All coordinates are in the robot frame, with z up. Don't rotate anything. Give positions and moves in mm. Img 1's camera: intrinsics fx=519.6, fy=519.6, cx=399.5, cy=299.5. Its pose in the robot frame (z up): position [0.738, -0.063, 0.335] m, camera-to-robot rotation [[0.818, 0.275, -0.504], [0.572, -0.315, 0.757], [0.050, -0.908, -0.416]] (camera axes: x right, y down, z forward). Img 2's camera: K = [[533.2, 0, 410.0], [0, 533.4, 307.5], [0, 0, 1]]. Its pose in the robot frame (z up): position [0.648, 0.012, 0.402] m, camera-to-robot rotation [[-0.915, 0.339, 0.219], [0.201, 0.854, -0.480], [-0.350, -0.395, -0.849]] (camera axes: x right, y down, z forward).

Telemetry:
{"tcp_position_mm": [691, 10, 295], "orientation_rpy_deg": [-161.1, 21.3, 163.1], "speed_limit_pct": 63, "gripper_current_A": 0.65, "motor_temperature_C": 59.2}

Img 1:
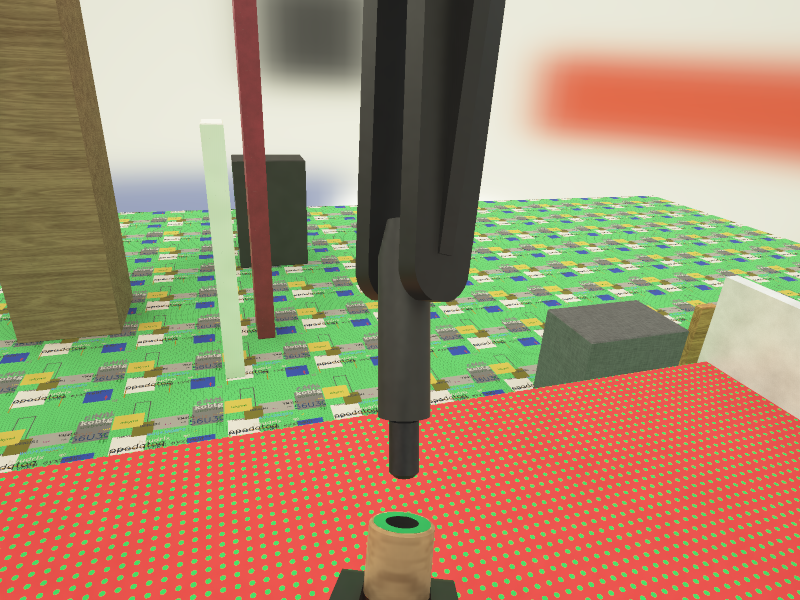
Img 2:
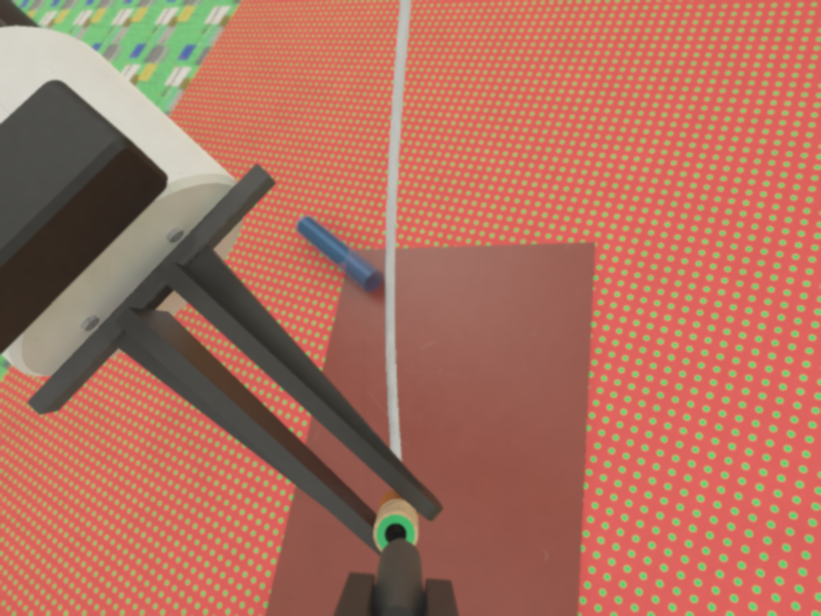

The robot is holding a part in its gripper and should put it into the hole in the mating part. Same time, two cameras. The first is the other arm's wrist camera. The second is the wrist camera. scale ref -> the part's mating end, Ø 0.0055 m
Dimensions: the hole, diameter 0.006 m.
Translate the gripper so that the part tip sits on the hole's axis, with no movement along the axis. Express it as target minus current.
[1, -1, 1]
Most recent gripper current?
0.65 A
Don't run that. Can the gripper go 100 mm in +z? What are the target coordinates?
[691, 10, 395]
